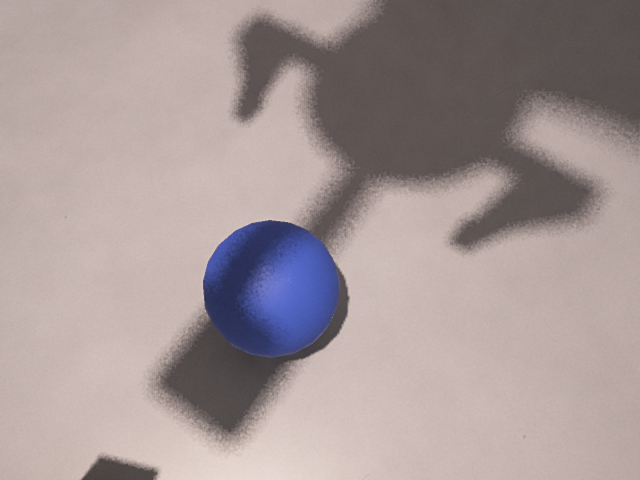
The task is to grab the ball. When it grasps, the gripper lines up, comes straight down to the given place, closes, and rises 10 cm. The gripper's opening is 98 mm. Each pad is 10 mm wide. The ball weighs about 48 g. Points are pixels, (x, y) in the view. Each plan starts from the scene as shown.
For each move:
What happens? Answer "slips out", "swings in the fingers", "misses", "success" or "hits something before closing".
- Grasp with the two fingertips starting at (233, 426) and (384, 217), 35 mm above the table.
slips out
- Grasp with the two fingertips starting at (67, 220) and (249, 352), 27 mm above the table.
hits something before closing
